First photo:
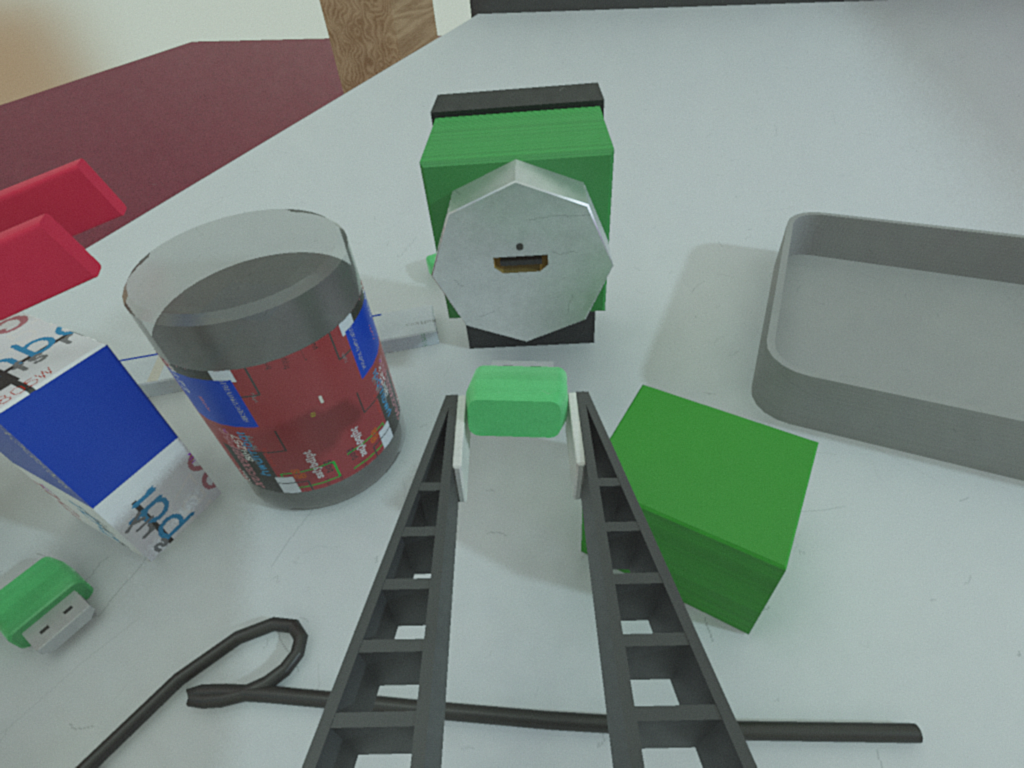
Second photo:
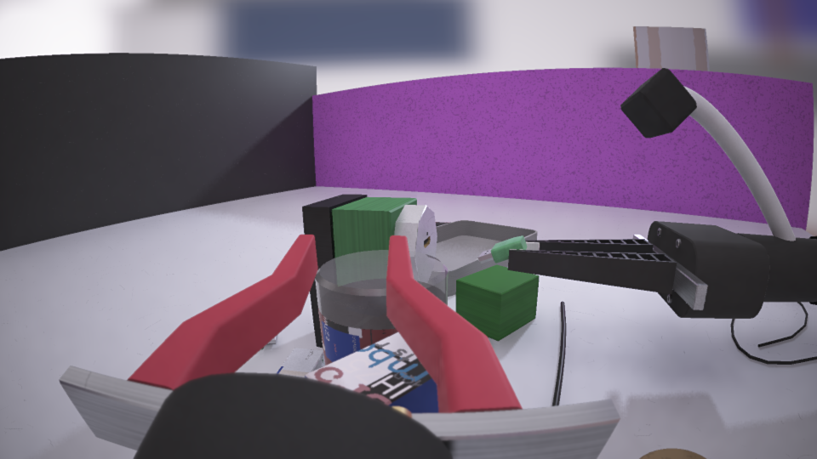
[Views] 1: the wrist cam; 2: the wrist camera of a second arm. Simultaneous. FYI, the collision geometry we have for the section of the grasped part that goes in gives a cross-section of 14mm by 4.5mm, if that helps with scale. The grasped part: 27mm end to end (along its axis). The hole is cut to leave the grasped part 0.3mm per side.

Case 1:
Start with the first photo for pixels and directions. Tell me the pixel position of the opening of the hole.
[521, 264]

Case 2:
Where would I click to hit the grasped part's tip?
[522, 369]

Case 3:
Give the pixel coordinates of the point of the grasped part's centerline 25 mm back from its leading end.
[514, 414]

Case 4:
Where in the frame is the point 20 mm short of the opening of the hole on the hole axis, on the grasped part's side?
[520, 308]

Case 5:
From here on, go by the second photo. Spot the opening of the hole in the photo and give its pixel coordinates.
[427, 242]

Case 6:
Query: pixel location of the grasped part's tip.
[481, 258]

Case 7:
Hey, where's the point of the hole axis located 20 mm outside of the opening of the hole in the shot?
[459, 244]

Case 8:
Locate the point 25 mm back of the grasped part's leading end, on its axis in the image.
[520, 244]

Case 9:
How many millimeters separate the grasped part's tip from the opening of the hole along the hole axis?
33.3 mm

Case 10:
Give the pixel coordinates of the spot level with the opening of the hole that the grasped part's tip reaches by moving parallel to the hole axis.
[427, 254]

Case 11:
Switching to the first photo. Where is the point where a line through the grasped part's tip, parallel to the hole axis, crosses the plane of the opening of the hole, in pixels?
[522, 289]

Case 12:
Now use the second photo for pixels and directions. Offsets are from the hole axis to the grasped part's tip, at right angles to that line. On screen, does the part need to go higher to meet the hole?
Yes

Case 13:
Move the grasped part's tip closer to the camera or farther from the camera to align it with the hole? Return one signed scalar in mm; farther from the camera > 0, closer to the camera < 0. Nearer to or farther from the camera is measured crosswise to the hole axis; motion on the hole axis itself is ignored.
-2.2

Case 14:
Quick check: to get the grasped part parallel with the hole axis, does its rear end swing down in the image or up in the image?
Down

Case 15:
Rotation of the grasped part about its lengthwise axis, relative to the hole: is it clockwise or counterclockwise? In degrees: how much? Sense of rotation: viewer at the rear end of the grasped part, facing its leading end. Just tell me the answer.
Clockwise, 3°

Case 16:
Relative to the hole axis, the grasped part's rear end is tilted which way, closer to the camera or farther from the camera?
Closer
